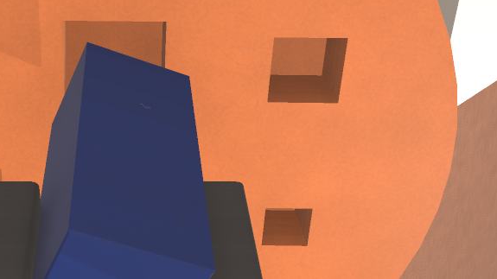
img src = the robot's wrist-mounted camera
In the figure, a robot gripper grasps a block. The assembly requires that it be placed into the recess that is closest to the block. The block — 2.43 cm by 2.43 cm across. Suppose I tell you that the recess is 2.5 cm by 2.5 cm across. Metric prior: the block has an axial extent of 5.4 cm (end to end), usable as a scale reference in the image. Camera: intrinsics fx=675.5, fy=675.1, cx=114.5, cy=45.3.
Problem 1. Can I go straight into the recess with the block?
Not yet. Tilt the block's rear end 8 degrees towards the camera, pivoting on its leading end. Turn it 21 degrees counterclockwise, as seen from its rear end. Move the block 1.6 mm left and 2.1 mm towards the camera. Then push it straight in.
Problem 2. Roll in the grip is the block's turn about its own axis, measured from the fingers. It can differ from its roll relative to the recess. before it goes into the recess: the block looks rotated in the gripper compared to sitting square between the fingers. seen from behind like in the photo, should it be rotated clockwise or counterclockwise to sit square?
counterclockwise
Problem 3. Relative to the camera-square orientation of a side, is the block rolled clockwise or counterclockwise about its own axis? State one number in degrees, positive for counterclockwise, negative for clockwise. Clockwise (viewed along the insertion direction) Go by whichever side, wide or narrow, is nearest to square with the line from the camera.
-20
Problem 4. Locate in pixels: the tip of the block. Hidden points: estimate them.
x=118, y=99
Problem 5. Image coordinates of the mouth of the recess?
x=113, y=68
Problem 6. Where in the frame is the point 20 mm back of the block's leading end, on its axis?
x=117, y=157
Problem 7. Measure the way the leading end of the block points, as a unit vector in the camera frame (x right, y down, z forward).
[0.02, -0.53, 0.85]
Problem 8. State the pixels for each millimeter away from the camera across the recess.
3.7
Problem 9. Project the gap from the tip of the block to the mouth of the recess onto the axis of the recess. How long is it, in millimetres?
11.8 mm
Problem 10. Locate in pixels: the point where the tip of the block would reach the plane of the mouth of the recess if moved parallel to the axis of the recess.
x=119, y=76
